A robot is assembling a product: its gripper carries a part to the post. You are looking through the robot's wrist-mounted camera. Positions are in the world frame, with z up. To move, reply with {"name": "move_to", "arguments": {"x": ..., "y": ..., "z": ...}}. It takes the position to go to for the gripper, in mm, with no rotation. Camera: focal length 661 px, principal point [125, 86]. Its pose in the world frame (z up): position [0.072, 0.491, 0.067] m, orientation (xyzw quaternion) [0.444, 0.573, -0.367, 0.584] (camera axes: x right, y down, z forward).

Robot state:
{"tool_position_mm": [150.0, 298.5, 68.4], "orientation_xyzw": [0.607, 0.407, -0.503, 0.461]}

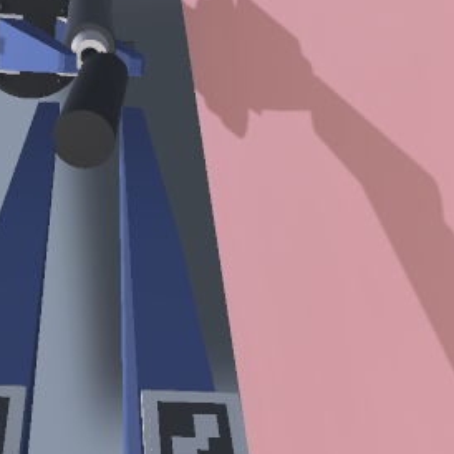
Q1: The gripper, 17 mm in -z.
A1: {"name": "move_to", "arguments": {"x": 150.0, "y": 298.5, "z": 51.4}}
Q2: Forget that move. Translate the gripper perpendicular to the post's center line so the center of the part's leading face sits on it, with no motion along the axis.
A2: {"name": "move_to", "arguments": {"x": 145.3, "y": 298.4, "z": 73.1}}
